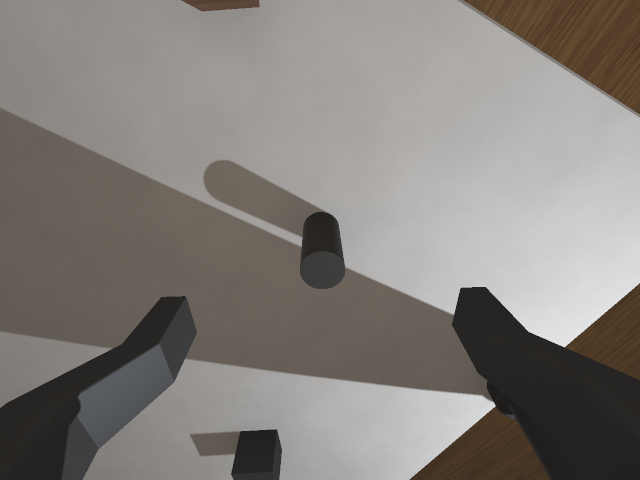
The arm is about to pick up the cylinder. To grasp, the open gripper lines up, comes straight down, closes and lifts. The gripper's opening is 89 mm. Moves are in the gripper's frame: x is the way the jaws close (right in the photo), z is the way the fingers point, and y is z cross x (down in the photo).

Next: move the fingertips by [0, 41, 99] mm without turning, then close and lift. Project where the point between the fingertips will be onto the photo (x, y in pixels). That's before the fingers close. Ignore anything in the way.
[321, 257]

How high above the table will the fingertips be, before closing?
29 mm

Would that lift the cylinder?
Yes

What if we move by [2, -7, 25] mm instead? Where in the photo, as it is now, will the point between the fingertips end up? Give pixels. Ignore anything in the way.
[327, 256]

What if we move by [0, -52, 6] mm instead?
[318, 151]
